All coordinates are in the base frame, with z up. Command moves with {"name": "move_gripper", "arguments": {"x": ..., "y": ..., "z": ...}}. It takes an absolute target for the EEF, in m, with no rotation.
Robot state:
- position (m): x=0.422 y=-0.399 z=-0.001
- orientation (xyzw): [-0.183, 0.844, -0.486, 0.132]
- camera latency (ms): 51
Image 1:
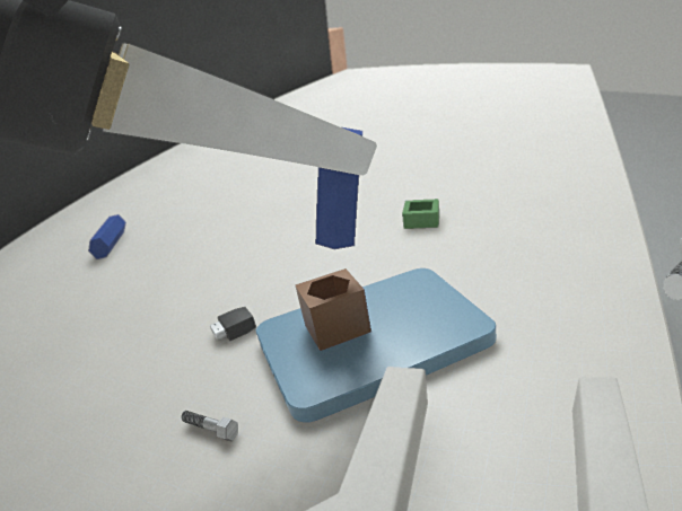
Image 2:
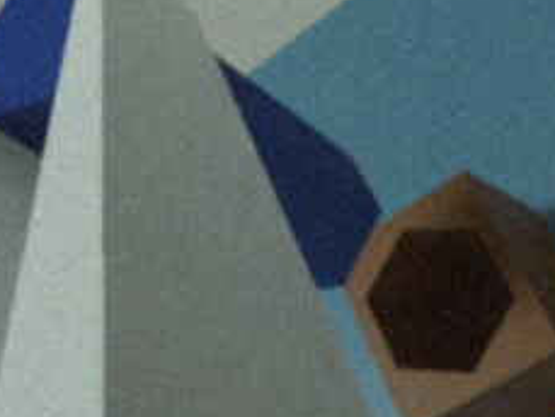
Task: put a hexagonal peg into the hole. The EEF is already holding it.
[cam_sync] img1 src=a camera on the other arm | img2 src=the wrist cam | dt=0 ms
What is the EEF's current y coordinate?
-0.399
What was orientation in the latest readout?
[-0.183, 0.844, -0.486, 0.132]
